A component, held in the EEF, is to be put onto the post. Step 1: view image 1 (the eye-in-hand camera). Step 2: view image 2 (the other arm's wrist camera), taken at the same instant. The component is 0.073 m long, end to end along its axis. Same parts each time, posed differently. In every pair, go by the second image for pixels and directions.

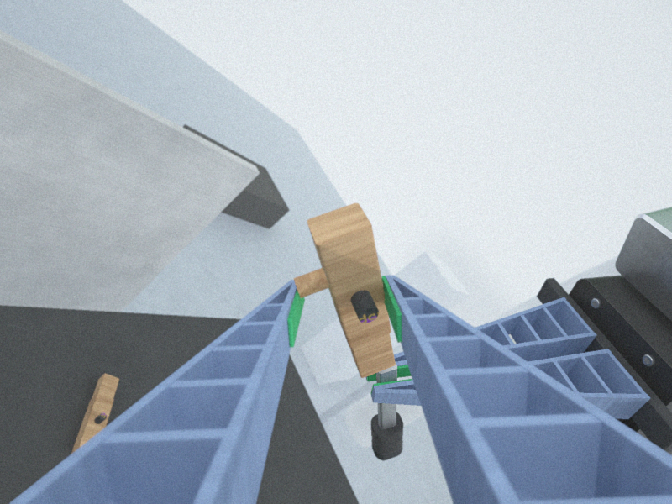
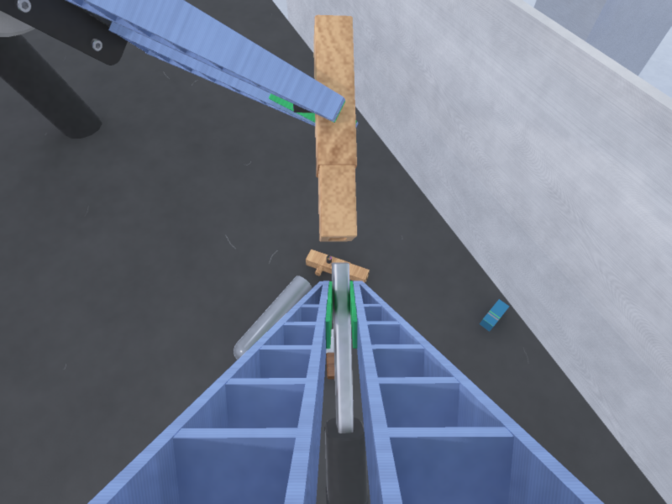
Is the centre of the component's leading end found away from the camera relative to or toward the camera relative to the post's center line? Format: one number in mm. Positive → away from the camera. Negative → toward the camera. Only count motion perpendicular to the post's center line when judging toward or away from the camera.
5.6
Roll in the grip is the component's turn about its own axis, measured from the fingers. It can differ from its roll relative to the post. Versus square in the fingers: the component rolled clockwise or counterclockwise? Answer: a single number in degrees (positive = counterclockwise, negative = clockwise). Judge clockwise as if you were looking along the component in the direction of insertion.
16
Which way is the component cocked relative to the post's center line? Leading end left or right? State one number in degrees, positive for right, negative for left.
0
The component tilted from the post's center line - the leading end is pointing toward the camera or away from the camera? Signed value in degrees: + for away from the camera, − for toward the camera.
-7

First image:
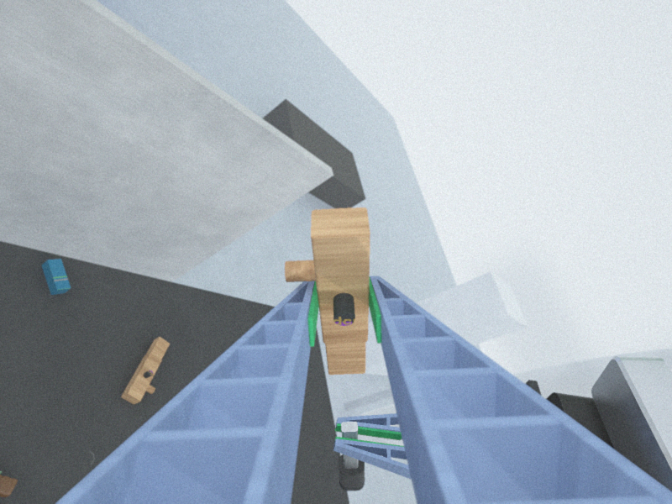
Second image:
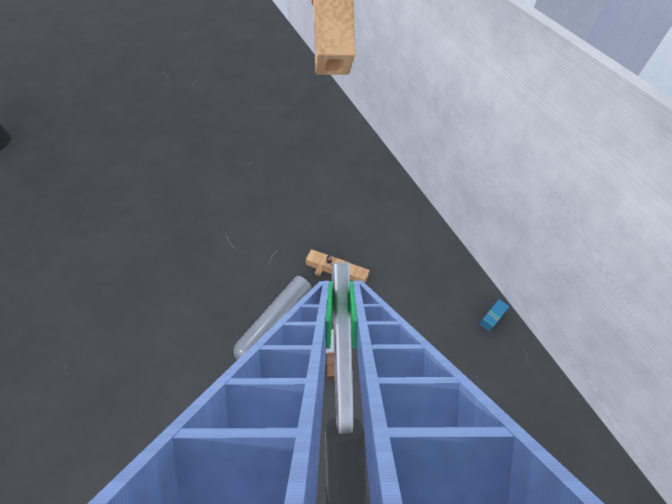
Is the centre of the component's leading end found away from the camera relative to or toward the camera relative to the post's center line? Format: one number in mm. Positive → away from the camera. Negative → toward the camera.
0.0
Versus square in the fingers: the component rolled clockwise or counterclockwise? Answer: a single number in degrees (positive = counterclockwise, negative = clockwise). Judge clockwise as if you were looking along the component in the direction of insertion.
0
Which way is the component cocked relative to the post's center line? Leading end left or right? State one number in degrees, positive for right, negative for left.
0
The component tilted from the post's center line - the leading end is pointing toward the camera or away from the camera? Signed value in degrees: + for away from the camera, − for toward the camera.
0

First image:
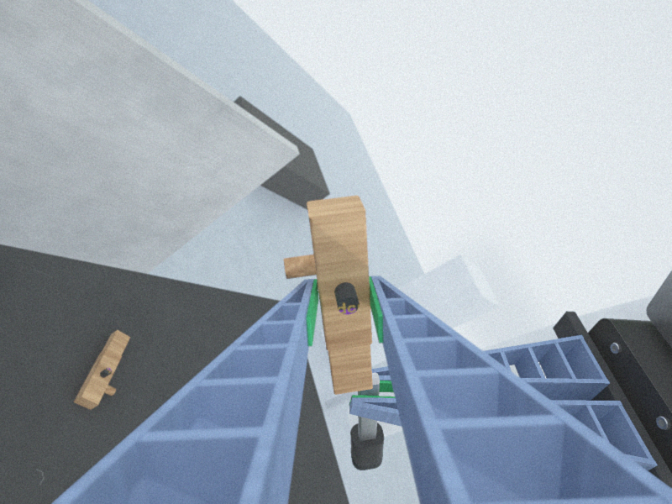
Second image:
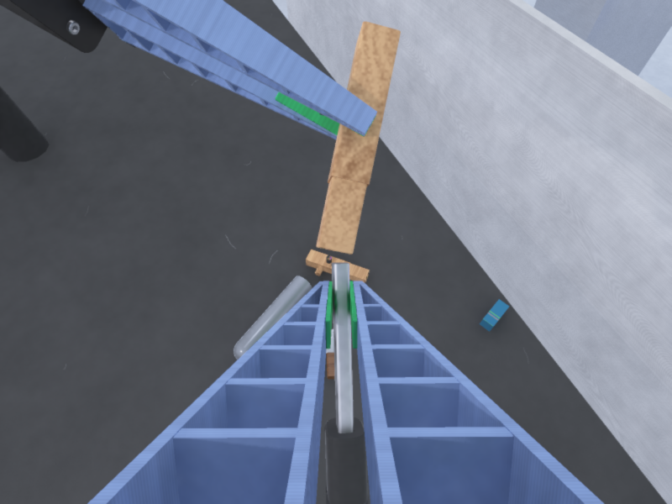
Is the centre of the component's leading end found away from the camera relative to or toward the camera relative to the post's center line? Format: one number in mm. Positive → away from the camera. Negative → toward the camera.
7.0
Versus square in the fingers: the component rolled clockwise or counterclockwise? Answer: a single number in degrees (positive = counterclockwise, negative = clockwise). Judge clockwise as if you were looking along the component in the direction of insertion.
7
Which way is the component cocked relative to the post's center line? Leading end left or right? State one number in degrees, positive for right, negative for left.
-13
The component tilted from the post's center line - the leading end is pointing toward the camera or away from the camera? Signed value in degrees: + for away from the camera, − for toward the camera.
-2

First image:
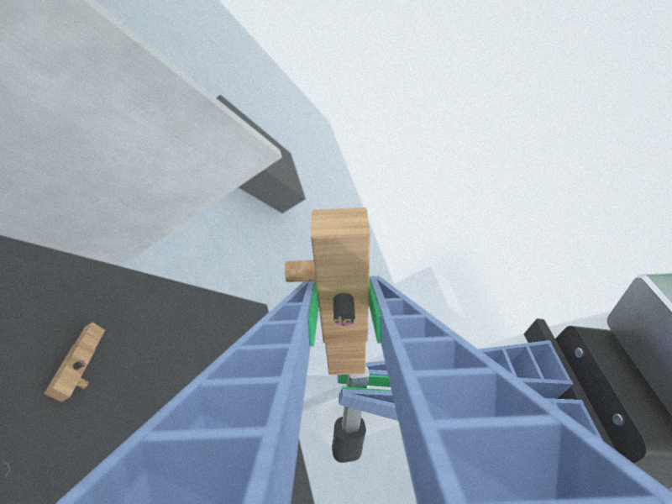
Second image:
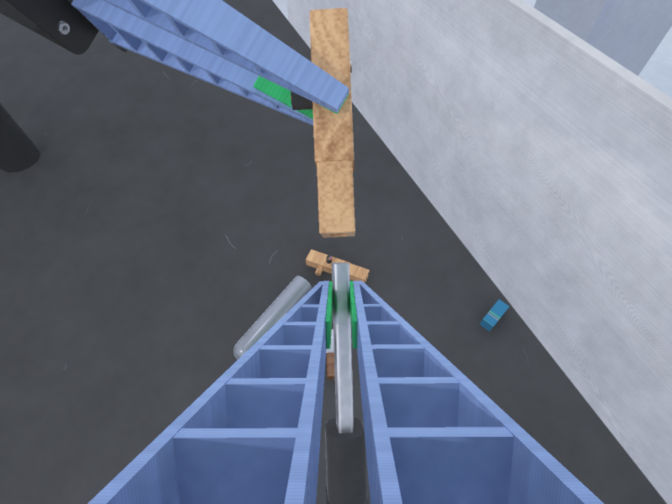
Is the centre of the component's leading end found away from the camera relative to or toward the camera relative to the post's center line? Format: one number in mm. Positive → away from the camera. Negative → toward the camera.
6.0
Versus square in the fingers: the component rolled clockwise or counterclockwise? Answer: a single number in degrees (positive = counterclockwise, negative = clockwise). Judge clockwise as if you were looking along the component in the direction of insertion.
0
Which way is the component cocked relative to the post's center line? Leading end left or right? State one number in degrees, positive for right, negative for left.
1
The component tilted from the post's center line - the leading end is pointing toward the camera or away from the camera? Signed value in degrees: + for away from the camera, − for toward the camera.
-5
